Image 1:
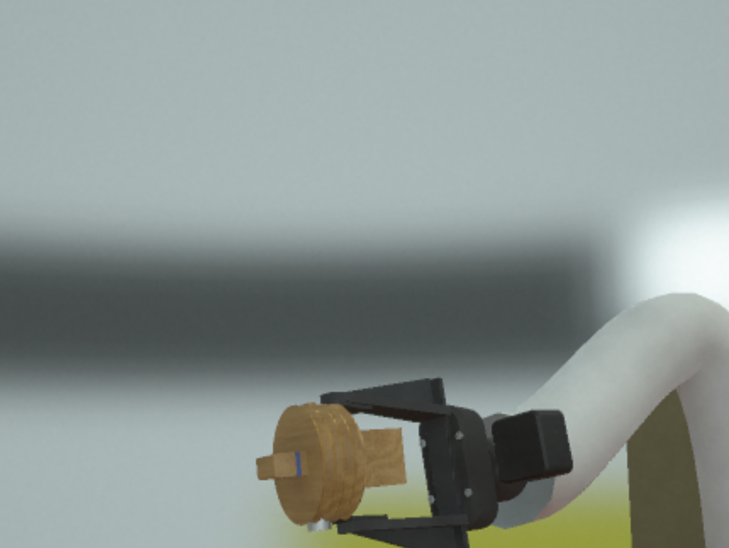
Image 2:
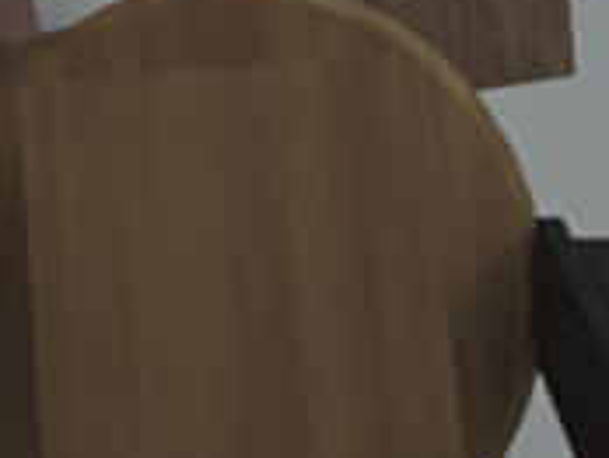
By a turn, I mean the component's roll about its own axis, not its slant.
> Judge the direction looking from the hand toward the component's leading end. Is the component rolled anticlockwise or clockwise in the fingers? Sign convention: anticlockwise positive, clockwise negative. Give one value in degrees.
6

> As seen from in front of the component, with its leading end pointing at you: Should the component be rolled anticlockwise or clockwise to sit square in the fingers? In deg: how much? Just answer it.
anticlockwise, 6 deg

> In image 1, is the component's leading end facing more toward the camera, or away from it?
toward

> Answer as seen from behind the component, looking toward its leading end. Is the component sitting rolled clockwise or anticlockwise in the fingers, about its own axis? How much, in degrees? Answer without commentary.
anticlockwise, 6 deg
